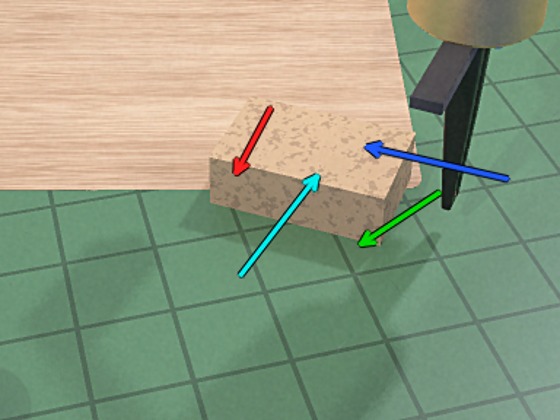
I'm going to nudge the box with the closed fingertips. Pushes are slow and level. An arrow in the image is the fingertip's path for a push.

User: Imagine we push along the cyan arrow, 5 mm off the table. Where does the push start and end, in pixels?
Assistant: From (240, 274) to (316, 176)

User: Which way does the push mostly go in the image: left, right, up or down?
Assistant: up

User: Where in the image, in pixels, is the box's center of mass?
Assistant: (312, 167)

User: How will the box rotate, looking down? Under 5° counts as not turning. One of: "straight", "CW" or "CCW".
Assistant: straight
